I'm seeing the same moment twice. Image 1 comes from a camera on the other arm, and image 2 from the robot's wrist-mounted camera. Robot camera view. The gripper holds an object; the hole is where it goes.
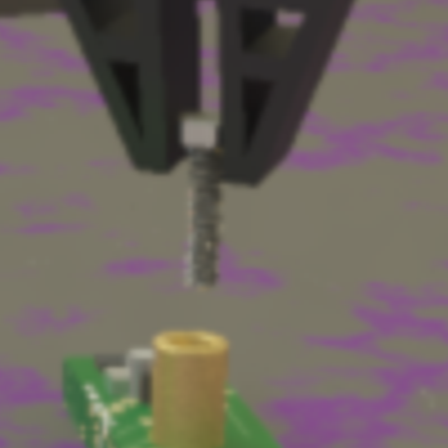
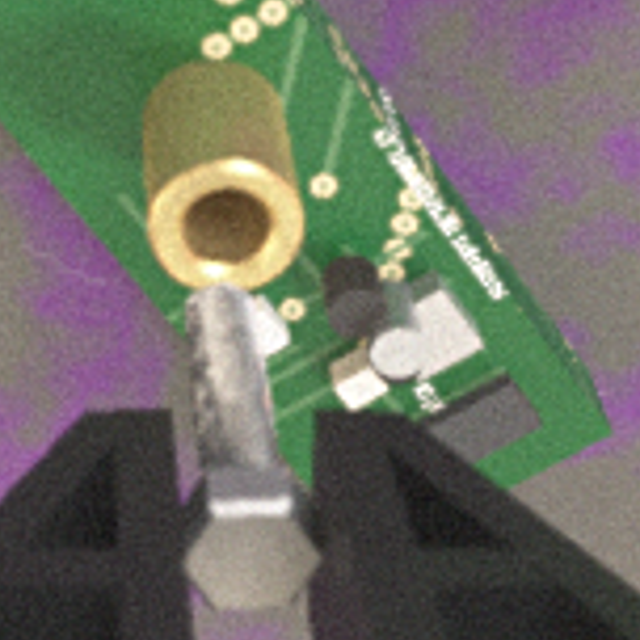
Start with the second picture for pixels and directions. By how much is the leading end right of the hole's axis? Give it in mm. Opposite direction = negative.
-1
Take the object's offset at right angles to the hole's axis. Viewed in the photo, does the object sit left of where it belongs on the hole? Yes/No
Yes
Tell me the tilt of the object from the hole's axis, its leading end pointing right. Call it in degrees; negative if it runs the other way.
-1
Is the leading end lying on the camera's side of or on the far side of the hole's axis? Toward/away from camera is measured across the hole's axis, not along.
Far side
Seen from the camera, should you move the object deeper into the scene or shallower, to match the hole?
Shallower
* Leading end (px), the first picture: [202, 284]
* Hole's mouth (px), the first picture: [191, 340]
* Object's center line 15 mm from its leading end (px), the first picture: [206, 183]
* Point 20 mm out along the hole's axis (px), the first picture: [197, 207]
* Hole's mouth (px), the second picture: [226, 231]
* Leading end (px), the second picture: [220, 311]
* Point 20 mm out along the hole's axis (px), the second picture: [248, 406]
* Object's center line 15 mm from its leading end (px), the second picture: [238, 454]
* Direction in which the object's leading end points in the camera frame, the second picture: [-0.01, -0.45, 0.89]
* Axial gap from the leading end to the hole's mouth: 9 mm
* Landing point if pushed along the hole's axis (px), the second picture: [212, 242]
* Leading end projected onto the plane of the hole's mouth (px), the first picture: [200, 340]
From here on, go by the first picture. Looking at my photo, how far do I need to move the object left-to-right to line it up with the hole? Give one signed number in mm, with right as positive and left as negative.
-1 mm
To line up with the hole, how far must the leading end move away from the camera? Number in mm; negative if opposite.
0
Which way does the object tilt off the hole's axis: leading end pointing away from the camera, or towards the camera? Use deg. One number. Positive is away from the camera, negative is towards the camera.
0
